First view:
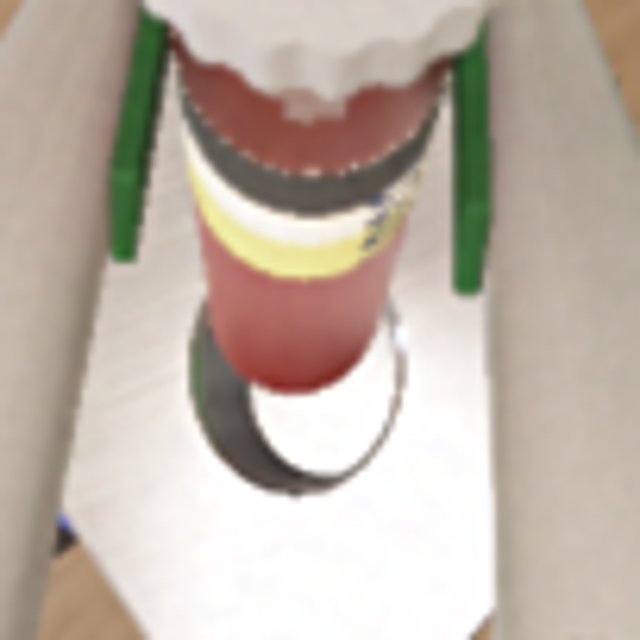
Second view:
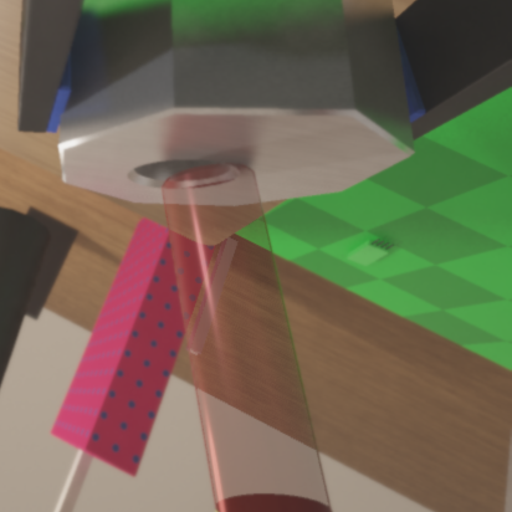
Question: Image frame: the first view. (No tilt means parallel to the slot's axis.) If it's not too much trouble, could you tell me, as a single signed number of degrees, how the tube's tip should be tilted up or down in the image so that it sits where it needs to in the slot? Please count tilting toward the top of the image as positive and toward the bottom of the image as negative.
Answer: +7°
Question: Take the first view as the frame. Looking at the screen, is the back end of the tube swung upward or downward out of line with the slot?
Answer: upward
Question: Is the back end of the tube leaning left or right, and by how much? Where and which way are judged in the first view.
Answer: Right, 5°
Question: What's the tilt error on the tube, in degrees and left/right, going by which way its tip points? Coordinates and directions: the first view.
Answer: 5° left
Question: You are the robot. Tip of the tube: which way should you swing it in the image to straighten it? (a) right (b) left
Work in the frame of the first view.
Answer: a
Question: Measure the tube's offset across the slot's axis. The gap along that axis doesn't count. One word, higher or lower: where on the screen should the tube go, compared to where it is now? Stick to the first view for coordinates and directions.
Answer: lower
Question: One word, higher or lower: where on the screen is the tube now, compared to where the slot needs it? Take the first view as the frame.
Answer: higher
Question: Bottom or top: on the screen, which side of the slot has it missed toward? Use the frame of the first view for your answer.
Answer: top
